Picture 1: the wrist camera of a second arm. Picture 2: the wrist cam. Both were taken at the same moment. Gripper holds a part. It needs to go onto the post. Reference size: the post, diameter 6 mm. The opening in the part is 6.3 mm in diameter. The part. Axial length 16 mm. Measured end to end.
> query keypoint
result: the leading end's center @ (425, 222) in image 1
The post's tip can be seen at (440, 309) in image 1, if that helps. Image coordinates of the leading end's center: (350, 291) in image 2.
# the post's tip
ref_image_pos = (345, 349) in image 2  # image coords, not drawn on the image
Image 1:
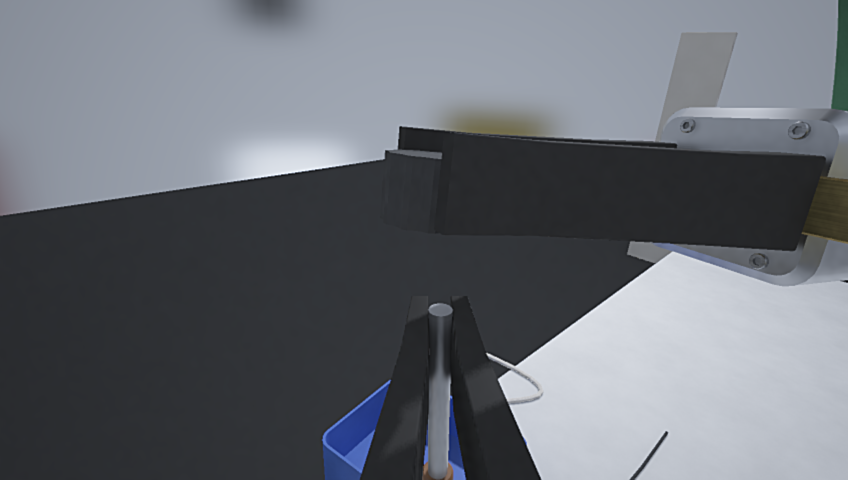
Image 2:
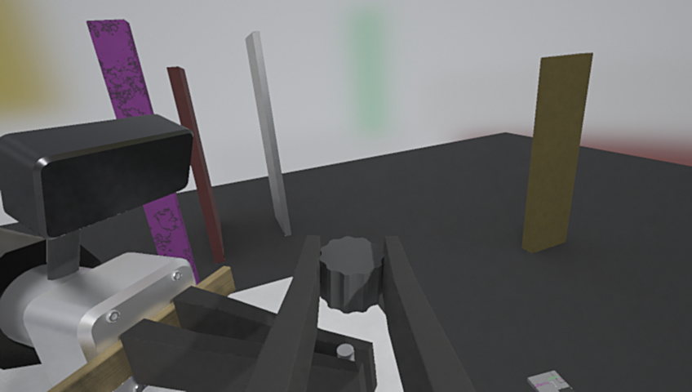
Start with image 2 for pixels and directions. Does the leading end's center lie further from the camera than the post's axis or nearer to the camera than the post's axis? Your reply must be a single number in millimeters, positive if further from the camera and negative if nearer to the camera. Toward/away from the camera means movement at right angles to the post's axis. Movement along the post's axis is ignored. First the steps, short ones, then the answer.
Image 2: leading end at (350, 291), post at (345, 349)
Image 1: leading end at (425, 222), post at (440, 309)
Let g be the gap along the axis, d the offset away from image 2's camera, and s the offset to the right in image 2
s ≈ 3.8 mm
In image 2 it looks 18.4 mm out along the axis: 0.75 g + 0.66 d - 0.01 s = 18.4
In image 1 it looks 20.4 mm out along the axis: 0.85 g - 0.25 d + 0.47 s = 20.4
Solving: g = 22.6 mm, d = 2.3 mm
Final answer: 2.3

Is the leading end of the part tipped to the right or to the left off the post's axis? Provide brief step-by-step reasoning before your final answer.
Leading end at (350, 291)
10 mm back along its center line: (351, 268)
If it were straight, that would be at (348, 266)
The difference has a component of 2.4 px to the right
At about 2.95 px/mm, that's 2.4 / 2.95 = 0.8 mm
Its rear end leans asin(0.8 / 10) = 5° that way, so its leading end points to the left
Final answer: left

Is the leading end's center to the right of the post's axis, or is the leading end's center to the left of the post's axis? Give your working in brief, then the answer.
Leading end at (350, 291), post at (345, 349)
Gap along the axis ≈ 22.7 mm
Pushed straight on, it lands at (355, 344)
Its miss has a component of 10.3 px to the right
Scale that way ≈ 2.73 px/mm
Offset = 10.3 / 2.73 = 3.8 mm
Final answer: right

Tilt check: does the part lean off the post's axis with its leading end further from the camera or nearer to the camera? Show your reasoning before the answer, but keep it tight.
If it were straight, the part would be seen about 57° from end-on
It's seen about 49° from end-on
Its rear end leans 57 - 49 = 8° nearer to the camera, so its leading end points further from the camera
Final answer: further

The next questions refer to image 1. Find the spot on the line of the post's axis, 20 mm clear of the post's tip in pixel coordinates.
(441, 236)

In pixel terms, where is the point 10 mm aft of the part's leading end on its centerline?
(430, 179)

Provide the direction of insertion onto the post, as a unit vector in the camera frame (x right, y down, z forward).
[0.00, 0.92, 0.39]

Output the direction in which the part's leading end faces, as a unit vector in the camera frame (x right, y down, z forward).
[-0.10, 0.96, 0.26]

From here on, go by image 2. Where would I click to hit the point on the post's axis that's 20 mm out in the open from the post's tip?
(340, 302)

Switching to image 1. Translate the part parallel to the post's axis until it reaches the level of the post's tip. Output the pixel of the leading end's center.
(425, 304)

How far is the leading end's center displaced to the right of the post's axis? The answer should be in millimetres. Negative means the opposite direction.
-3.8

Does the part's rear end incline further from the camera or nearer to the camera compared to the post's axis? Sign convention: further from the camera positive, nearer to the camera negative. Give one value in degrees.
8

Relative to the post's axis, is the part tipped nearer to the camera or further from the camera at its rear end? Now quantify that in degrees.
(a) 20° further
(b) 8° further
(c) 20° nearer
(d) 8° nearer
b
